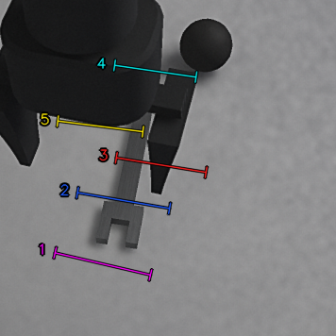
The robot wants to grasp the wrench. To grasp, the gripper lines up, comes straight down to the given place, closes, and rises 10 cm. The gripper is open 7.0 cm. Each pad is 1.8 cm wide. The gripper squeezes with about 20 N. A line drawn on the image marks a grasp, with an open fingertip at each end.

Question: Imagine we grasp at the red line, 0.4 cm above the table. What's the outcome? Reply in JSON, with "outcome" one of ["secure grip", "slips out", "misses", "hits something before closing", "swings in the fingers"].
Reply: {"outcome": "secure grip"}
